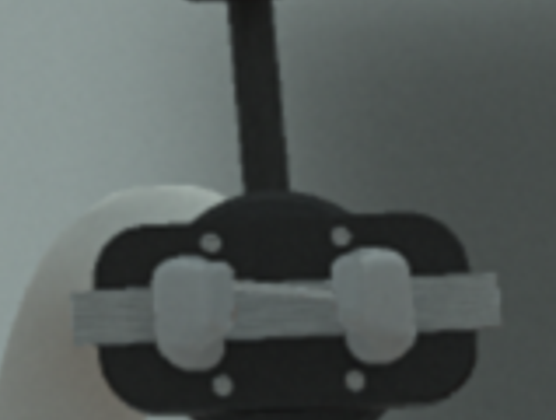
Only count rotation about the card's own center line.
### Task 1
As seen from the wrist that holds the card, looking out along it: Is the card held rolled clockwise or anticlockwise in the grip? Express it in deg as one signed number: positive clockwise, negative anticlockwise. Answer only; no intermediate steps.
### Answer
-8
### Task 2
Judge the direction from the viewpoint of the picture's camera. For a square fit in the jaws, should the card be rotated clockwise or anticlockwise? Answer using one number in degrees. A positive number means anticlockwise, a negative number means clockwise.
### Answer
8
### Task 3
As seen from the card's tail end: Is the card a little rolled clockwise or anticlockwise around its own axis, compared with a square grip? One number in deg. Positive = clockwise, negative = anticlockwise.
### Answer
-8
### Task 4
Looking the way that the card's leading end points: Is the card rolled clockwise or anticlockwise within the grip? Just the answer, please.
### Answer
anticlockwise
